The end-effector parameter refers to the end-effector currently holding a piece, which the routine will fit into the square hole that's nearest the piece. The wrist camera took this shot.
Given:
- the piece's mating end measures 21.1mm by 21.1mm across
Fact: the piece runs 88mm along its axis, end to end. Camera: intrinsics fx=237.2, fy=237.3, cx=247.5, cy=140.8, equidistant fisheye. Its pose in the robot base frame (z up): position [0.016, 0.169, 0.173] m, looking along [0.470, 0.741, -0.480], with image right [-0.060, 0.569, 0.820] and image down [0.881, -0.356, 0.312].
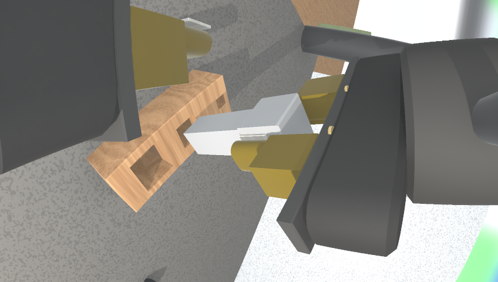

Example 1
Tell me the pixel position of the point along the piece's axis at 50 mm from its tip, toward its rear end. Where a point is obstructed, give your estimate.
(245, 132)

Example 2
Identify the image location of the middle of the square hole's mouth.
(189, 130)

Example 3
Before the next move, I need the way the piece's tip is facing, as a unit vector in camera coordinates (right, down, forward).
[-0.75, 0.02, 0.66]

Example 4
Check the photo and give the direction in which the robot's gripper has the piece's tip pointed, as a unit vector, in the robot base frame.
[0.37, 0.06, -0.93]

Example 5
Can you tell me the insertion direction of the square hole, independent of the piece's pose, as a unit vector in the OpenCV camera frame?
[-0.82, -0.31, 0.48]

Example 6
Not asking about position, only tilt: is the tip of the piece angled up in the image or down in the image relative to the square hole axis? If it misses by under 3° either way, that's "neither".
down

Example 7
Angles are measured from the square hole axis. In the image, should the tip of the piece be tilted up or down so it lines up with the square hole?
up

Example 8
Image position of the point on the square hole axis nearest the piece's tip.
(199, 135)

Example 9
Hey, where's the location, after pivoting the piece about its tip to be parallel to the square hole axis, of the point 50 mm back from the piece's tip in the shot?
(251, 157)

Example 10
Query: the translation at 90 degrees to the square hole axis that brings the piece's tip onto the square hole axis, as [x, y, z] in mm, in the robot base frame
[0.4, 1.0, 0.0]

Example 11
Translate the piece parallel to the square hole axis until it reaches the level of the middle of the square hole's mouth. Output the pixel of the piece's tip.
(188, 130)

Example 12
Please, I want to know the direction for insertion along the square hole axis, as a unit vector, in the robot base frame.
[0.00, 0.00, -1.00]

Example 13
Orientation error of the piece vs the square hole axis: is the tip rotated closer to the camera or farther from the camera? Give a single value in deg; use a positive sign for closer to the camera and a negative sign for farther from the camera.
-16

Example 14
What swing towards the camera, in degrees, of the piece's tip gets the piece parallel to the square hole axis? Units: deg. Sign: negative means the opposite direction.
16

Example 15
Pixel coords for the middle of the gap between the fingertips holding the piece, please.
(259, 130)
